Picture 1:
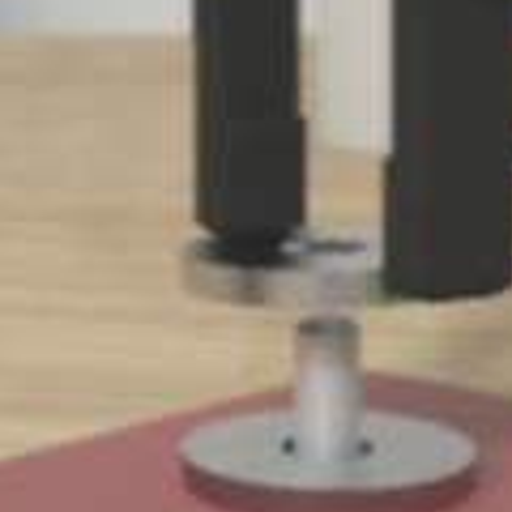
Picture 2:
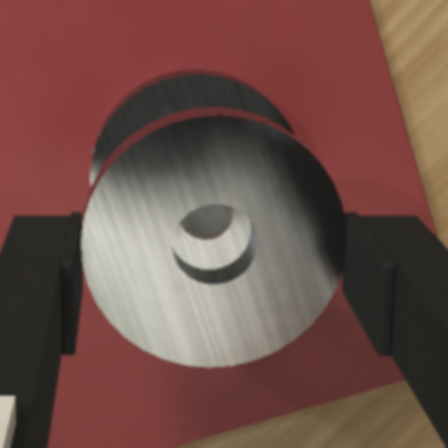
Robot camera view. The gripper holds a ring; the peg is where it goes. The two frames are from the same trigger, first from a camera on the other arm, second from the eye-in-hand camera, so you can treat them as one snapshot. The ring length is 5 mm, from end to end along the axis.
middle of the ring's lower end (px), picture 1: [328, 283]
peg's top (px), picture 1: [327, 319]
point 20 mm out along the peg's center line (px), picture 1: [327, 158]
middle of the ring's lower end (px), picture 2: [209, 230]
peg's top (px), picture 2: [206, 217]
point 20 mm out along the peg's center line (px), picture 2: [223, 283]
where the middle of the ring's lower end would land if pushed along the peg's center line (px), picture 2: [206, 218]
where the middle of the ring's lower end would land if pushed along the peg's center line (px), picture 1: [328, 319]

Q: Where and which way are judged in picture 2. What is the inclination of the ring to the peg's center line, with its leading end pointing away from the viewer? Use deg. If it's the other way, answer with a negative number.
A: -1

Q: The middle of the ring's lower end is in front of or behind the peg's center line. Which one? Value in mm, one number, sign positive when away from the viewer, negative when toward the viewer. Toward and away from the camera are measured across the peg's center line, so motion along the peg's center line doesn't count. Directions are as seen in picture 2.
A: 0

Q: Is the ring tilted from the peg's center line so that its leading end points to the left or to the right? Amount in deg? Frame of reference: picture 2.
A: left, 2°

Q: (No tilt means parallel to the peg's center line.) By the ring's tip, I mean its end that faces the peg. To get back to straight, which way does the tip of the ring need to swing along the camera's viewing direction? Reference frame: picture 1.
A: Away from the camera

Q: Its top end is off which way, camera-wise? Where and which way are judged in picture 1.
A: Away from the camera.
